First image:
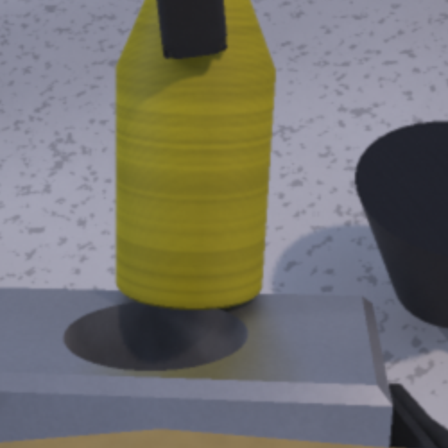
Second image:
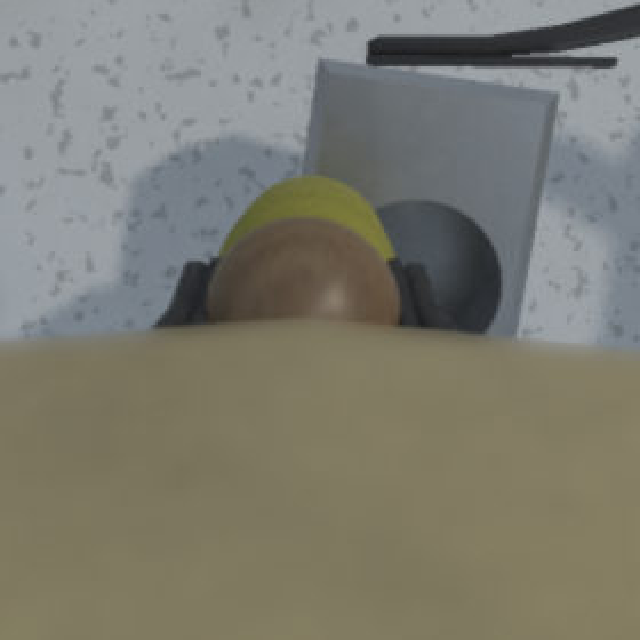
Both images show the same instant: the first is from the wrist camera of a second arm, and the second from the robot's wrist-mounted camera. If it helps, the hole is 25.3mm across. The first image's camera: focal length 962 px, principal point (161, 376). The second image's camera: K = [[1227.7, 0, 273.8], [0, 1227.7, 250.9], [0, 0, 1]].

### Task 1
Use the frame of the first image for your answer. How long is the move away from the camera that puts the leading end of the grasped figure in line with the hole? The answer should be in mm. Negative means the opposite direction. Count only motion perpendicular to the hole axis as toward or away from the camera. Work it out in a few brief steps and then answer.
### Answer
Leading end at (188, 286), hole at (155, 333)
Gap along the axis ≈ 1.2 mm
Pushed straight in, it lands at (188, 293)
Its miss has a component of 38.6 px away from the camera
Scale that way ≈ 2.48 px/mm
Offset = 38.6 / 2.48 = 15.6 mm
Final answer: -15.6
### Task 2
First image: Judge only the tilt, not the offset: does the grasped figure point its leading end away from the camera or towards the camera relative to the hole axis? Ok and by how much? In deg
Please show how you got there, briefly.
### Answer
Leading end at (188, 286)
30 mm back along its center line: (195, 79)
If it were straight, that would be at (186, 80)
The difference has a component of 0.5 px away from the camera
At about 1.01 px/mm, that's 0.5 / 1.01 = 0.5 mm
Its back end leans asin(0.5 / 30) = 1° that way, so its leading end points towards the camera
Final answer: towards, 1°
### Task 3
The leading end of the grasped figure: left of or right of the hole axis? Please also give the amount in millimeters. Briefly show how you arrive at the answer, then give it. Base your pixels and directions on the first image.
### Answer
Leading end at (188, 286), hole at (155, 333)
Gap along the axis ≈ 1.2 mm
Pushed straight in, it lands at (188, 293)
Its miss has a component of 33.9 px right
Scale that way ≈ 6.94 px/mm
Offset = 33.9 / 6.94 = 4.9 mm
Final answer: right, 4.9 mm
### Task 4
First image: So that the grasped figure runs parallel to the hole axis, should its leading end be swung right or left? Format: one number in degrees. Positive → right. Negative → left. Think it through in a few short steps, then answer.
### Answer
Leading end at (188, 286)
30 mm back along its center line: (195, 79)
If it were straight, that would be at (186, 80)
The difference has a component of 8.7 px right
At about 7.24 px/mm, that's 8.7 / 7.24 = 1.2 mm
Its back end leans asin(1.2 / 30) = 2° that way, so its leading end points left
Final answer: 2
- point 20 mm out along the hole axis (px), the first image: (151, 188)
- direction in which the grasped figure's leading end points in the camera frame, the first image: [-0.02, 0.91, 0.40]
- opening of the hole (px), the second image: (415, 285)
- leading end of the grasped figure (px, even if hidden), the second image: (309, 251)
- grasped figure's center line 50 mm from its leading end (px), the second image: (303, 307)
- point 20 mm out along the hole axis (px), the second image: (429, 313)
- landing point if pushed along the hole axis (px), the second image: (309, 250)
